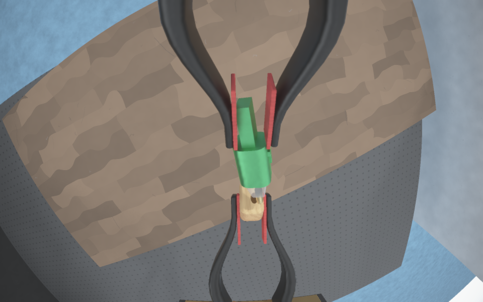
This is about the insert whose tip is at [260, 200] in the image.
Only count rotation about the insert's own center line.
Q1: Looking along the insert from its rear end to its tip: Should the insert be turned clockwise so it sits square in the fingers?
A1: No
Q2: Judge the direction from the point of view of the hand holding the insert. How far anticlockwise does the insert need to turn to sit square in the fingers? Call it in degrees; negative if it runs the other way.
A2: 10
